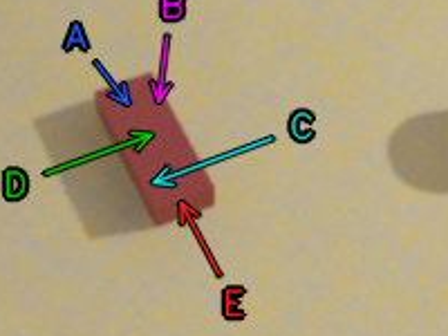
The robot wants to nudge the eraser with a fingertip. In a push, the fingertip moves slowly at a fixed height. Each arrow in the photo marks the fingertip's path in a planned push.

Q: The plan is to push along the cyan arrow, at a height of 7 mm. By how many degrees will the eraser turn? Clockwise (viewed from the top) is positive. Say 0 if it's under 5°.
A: 33

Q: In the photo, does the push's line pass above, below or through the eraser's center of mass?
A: Below it
